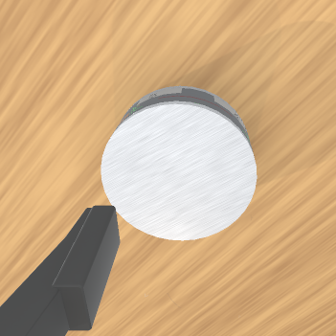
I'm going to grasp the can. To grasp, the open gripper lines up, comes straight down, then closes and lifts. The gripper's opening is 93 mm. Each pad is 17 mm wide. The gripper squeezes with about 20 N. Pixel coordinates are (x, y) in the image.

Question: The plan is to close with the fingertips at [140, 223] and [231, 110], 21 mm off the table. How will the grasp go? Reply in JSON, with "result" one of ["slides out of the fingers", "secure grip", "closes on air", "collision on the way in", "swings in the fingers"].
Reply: {"result": "secure grip"}
